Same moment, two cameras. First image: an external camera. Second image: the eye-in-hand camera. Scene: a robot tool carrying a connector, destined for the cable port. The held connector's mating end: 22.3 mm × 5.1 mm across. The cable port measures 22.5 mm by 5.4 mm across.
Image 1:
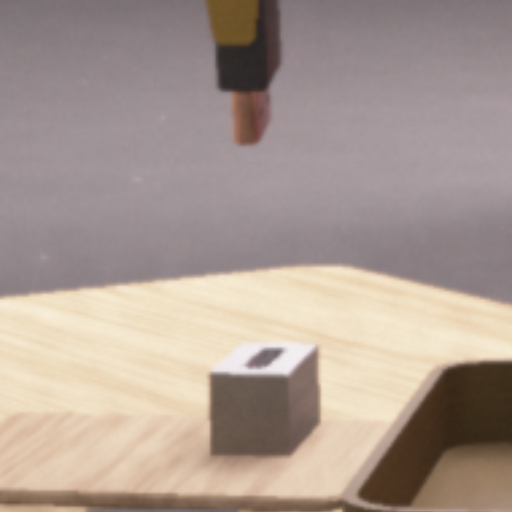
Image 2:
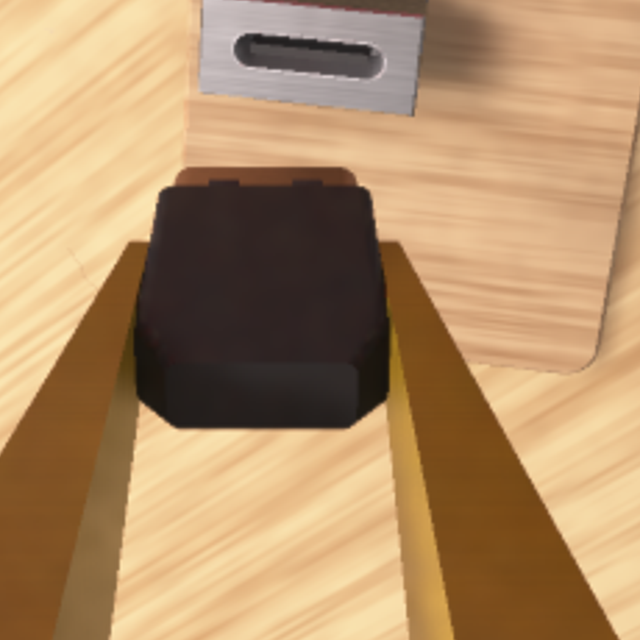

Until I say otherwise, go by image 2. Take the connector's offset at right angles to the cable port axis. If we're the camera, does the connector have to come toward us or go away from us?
toward us
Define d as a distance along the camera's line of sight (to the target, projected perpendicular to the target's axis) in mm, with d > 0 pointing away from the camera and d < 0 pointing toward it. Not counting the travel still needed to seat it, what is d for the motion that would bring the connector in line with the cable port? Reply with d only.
-1.2
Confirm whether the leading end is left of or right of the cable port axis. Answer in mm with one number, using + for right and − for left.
+0.4
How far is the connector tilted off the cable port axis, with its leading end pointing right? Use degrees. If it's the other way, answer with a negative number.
-7
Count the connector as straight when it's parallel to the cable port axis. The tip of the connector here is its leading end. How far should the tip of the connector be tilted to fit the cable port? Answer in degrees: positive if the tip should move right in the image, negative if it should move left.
+7°
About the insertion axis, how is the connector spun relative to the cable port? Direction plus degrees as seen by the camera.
CCW 4°
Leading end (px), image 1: (252, 131)
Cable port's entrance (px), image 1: (264, 358)
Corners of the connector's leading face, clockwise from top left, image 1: (247, 117), (272, 117), (258, 145), (232, 145)
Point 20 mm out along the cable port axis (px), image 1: (262, 259)
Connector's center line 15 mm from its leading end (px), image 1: (249, 56)
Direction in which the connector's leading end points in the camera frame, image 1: [-0.01, 0.92, 0.40]
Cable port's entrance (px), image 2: (308, 55)
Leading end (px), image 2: (265, 185)
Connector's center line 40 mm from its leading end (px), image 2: (262, 352)
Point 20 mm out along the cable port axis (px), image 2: (291, 102)
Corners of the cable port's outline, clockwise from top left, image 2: (235, 31), (384, 46), (380, 80), (234, 65)
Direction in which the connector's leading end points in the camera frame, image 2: [0.00, -0.41, 0.91]
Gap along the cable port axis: 45.4 mm
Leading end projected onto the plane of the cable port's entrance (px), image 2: (308, 63)
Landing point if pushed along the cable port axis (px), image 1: (258, 357)
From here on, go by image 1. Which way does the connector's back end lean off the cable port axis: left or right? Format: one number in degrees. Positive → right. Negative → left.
-1
